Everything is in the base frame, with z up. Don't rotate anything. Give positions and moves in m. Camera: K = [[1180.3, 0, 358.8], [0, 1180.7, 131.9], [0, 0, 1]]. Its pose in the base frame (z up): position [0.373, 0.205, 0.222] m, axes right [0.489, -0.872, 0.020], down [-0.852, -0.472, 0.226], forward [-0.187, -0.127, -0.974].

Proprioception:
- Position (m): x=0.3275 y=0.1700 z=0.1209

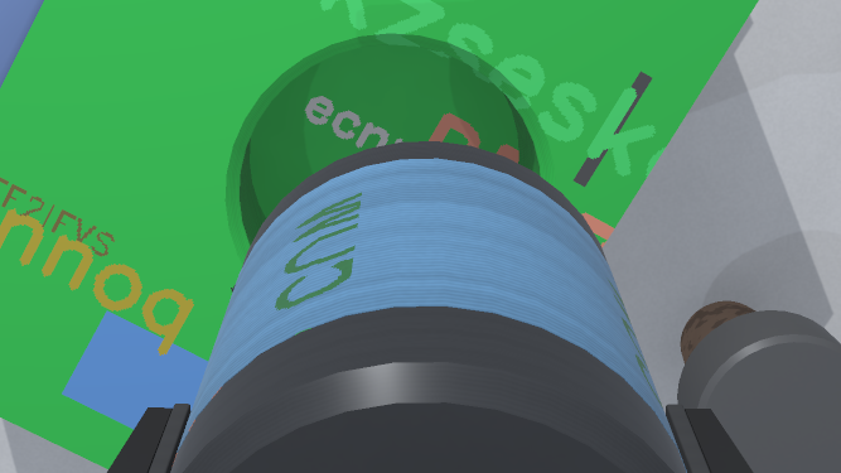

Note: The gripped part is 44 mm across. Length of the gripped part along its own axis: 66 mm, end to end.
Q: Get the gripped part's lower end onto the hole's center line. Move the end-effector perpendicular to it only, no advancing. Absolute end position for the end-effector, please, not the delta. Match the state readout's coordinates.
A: x=0.3273 y=0.1719 z=0.1209

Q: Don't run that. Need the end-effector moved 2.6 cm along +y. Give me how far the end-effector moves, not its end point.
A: x=0.0000 y=0.0260 z=0.0000
